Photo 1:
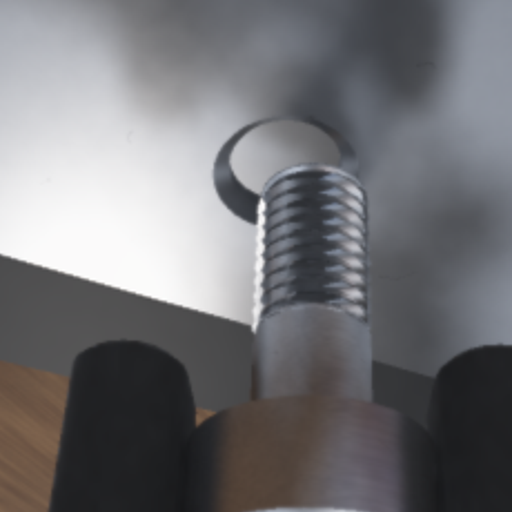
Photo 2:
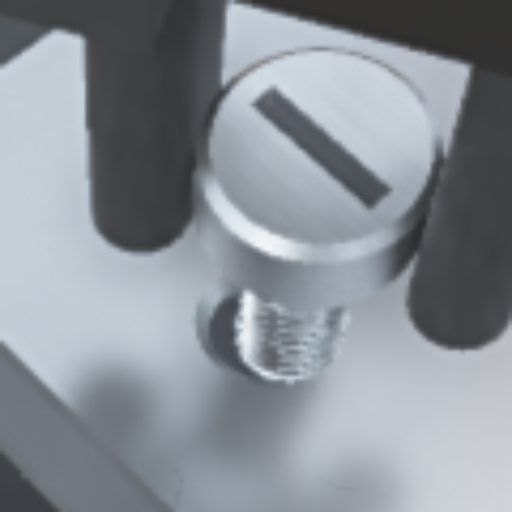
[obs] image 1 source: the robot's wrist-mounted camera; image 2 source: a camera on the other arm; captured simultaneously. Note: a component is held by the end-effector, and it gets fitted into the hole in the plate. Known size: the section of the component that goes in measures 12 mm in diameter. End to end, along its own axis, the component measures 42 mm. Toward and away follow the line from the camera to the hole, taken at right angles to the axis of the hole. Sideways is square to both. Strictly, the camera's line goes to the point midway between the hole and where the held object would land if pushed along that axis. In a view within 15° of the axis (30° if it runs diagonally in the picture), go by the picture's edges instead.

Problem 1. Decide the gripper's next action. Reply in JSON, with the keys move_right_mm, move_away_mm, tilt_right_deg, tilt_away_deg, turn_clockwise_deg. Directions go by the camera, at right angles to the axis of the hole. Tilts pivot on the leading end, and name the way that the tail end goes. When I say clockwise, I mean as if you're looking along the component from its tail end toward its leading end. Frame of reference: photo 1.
{"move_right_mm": -2.8, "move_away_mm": -1.7, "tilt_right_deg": 4, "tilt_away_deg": -7, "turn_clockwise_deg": 0}
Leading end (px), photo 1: (313, 197)
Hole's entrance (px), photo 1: (286, 176)
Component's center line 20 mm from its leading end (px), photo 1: (312, 354)
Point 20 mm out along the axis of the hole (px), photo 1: (294, 315)
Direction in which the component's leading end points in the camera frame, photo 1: [0.01, -0.87, 0.50]
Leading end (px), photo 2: (288, 336)
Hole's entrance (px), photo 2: (265, 324)
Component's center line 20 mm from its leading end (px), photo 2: (302, 254)
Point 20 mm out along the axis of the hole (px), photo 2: (296, 226)
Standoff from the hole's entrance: 1.8 mm
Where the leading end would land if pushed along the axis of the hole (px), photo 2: (285, 344)
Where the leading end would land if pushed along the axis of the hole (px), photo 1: (312, 186)
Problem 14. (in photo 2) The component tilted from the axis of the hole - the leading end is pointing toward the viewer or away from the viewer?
Away
